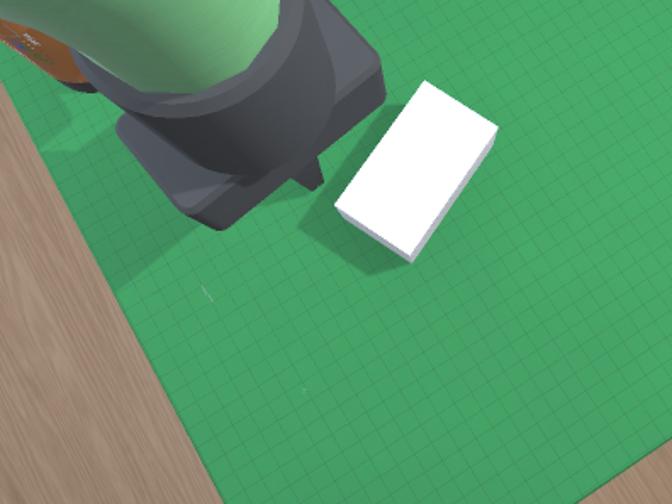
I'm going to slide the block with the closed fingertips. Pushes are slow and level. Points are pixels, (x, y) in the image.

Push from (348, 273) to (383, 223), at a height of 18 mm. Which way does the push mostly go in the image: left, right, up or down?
up

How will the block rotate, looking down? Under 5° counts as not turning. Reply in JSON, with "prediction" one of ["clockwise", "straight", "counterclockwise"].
{"prediction": "straight"}
